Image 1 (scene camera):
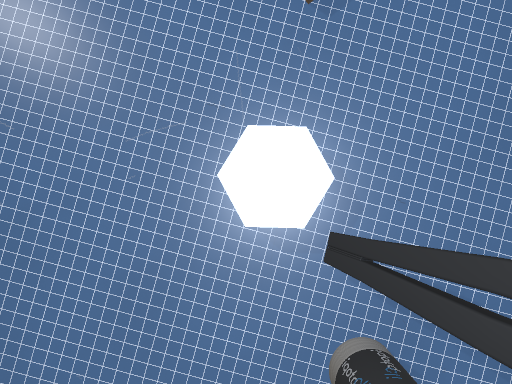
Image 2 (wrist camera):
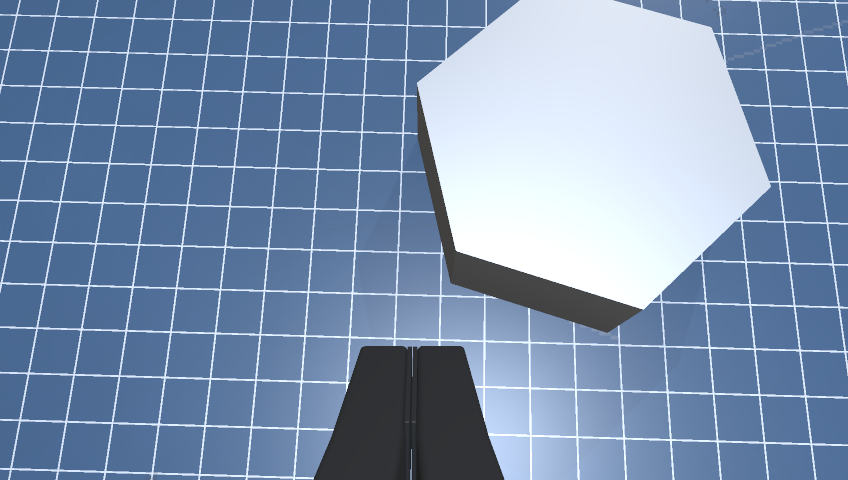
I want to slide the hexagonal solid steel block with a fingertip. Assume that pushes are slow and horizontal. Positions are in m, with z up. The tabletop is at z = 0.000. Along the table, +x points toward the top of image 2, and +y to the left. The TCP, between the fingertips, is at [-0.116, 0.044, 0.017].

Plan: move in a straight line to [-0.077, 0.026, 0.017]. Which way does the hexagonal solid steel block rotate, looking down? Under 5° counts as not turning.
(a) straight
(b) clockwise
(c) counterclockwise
b
